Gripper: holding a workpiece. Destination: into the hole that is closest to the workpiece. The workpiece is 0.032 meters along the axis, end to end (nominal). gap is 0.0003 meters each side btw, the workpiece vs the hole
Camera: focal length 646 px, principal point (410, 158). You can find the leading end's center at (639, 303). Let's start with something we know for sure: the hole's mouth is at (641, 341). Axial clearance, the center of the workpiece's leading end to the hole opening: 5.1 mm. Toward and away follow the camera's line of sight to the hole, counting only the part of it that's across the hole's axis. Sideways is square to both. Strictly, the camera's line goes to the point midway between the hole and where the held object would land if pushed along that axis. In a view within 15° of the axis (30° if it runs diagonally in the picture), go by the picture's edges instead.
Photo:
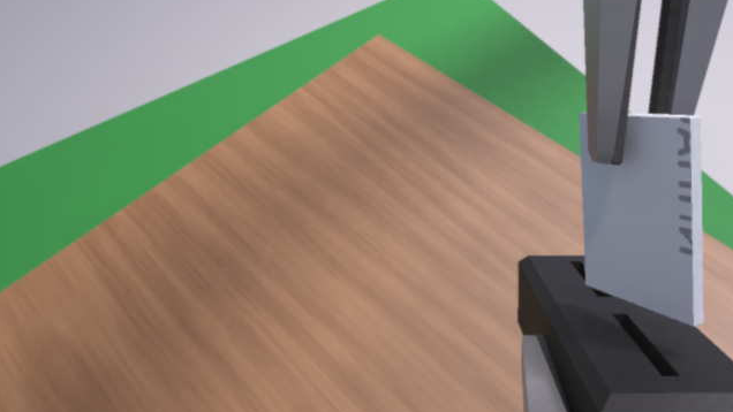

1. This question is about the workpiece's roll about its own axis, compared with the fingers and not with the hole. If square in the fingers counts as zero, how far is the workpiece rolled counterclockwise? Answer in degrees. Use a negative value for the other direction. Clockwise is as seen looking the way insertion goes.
27

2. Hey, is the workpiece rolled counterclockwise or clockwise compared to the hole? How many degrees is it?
27 degrees counterclockwise

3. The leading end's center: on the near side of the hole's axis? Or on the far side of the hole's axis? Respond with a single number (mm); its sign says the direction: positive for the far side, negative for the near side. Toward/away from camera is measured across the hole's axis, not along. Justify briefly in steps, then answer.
Leading end at (639, 303), hole at (641, 341)
Gap along the axis ≈ 5.1 mm
Pushed straight in, it lands at (638, 332)
Its miss has a component of 8.4 px to the far side
Scale that way ≈ 2.3 px/mm
Offset = 8.4 / 2.3 = 3.7 mm
So: 3.7

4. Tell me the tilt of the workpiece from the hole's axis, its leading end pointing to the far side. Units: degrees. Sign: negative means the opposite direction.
1

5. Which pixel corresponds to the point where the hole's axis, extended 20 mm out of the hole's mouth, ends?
(646, 222)

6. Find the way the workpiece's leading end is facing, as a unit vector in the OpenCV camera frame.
[0.07, 0.99, 0.13]

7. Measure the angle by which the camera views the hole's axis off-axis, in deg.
68
